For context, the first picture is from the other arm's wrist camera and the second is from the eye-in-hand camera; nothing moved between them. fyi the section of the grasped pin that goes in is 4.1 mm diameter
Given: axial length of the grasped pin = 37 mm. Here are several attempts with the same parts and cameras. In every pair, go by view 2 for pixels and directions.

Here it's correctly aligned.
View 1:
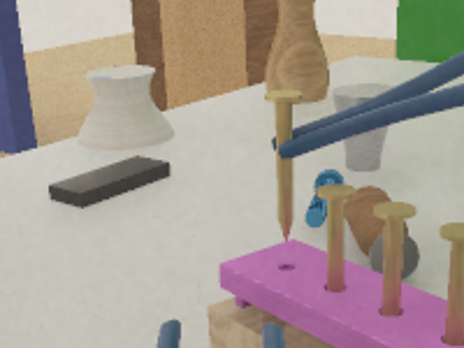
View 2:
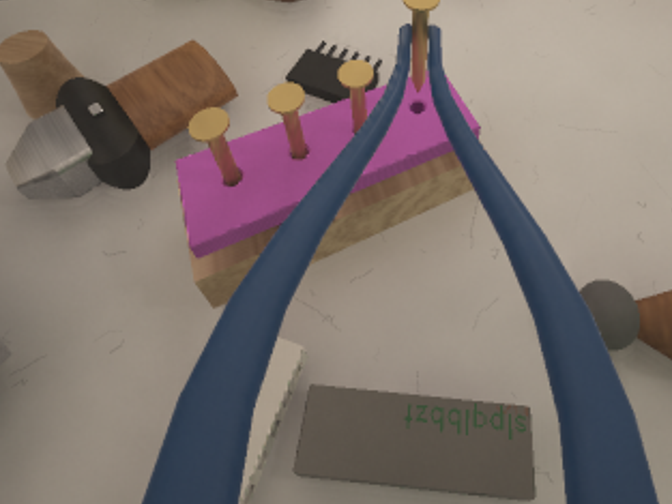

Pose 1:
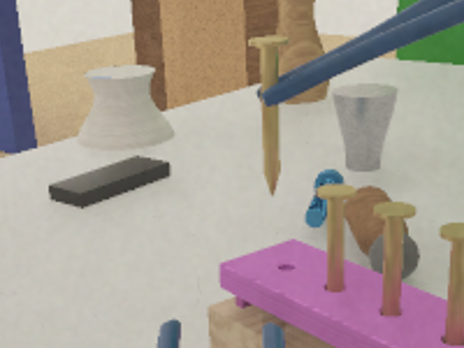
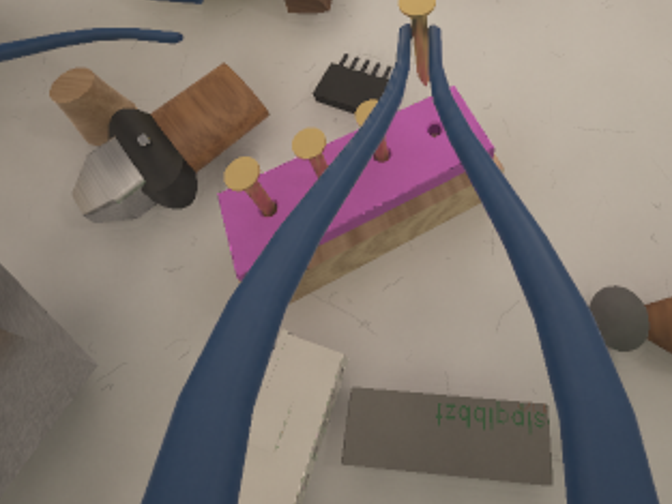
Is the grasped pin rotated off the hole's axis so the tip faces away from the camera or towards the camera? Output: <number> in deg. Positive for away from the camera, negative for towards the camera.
0.0

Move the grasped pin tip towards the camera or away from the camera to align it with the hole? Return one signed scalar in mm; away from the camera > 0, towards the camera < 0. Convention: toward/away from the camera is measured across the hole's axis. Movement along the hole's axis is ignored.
-3.8
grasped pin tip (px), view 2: (425, 85)
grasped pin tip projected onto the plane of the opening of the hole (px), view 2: (429, 119)

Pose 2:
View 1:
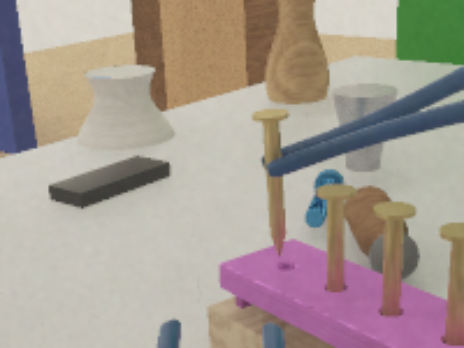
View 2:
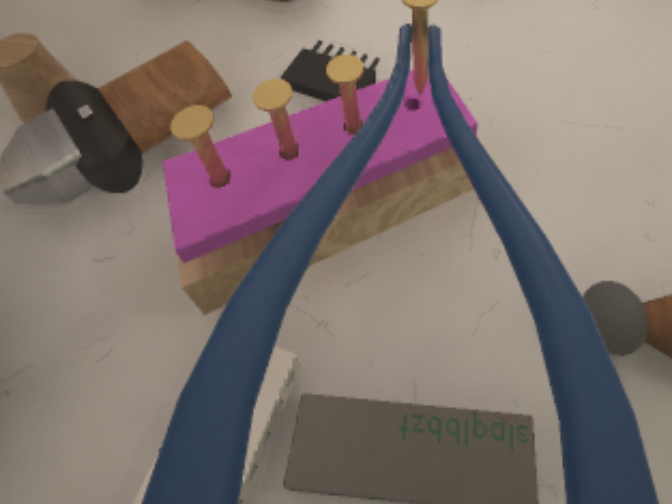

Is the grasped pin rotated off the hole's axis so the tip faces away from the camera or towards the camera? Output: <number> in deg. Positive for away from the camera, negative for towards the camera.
-2.3

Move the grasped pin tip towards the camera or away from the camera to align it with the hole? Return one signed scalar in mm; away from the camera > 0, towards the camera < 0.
-1.2
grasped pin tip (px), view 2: (420, 95)
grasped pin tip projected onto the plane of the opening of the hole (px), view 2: (420, 99)

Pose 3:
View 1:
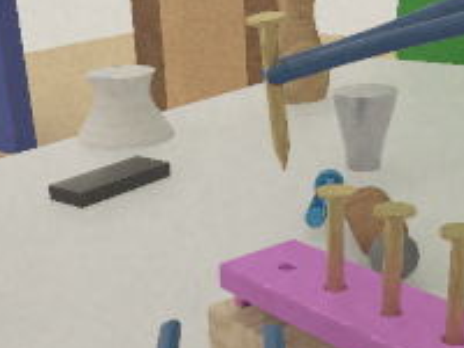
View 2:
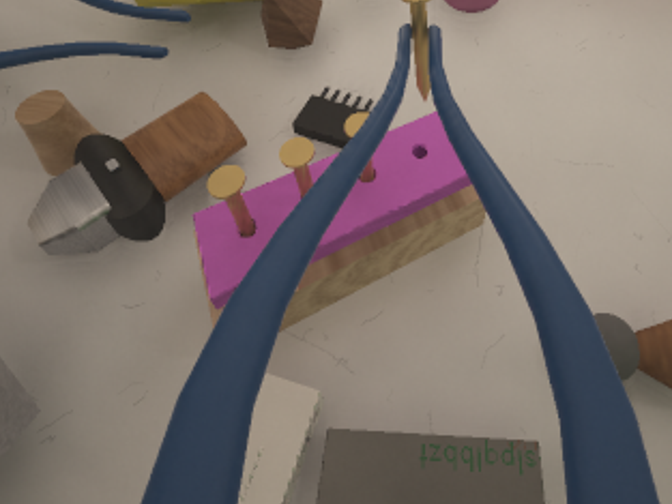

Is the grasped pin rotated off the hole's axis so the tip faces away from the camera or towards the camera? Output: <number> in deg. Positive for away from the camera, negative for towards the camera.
-6.3

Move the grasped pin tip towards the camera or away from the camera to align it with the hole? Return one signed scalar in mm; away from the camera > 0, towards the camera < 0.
+0.2
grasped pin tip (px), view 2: (425, 100)
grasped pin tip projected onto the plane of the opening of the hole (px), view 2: (424, 151)

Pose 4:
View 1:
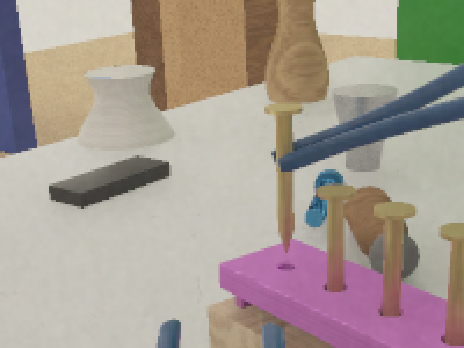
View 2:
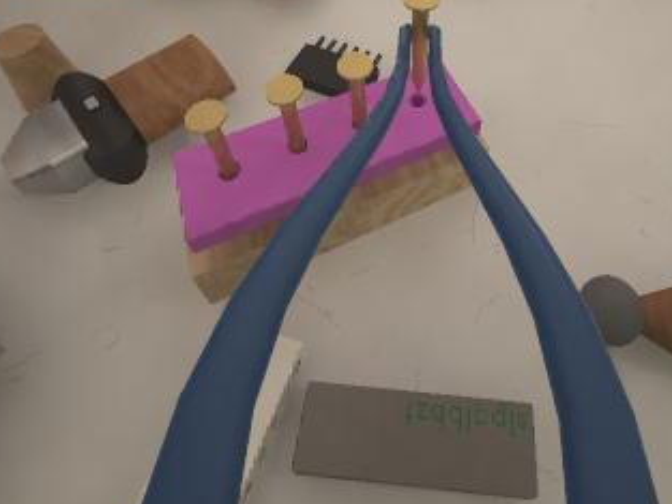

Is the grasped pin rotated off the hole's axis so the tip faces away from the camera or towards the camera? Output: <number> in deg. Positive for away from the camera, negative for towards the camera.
0.0

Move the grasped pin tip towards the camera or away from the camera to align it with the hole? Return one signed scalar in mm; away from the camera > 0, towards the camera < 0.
0.0
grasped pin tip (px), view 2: (418, 92)
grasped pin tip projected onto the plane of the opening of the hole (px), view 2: (417, 99)
